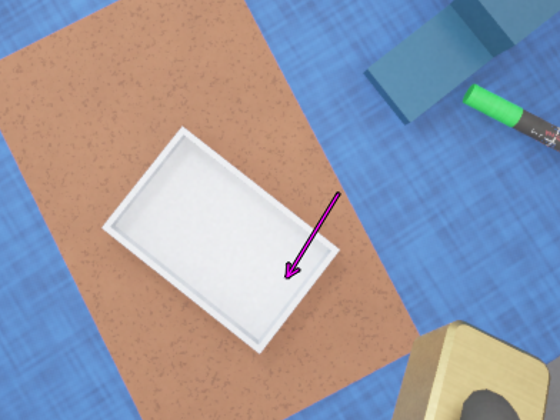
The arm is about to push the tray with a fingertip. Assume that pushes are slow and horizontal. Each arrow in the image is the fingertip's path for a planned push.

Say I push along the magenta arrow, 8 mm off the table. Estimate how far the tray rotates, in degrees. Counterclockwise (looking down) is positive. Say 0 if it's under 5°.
-24

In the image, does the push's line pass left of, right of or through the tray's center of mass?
Right of it

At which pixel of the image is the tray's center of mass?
(221, 237)
